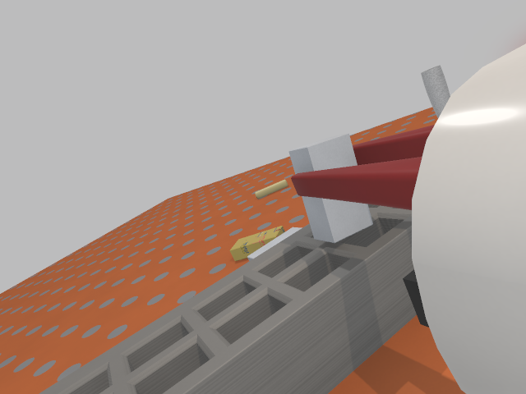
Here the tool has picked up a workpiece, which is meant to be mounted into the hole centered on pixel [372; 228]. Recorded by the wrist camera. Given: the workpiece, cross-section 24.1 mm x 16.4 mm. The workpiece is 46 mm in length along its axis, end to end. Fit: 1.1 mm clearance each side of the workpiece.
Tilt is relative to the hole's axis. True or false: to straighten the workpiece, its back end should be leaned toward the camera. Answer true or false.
true
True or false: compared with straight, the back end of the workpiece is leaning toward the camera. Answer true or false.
false
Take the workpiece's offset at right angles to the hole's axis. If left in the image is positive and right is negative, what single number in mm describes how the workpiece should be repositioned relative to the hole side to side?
-13.2 mm
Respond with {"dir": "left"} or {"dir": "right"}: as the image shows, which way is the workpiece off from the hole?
{"dir": "left"}
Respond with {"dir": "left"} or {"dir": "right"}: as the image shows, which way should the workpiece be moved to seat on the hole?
{"dir": "right"}
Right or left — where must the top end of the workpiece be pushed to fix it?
It must be pushed to the left.
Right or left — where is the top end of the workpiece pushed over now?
It is pushed over to the right.
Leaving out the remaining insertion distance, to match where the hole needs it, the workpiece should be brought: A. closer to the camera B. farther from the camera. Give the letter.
A
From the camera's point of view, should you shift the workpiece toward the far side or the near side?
The near side
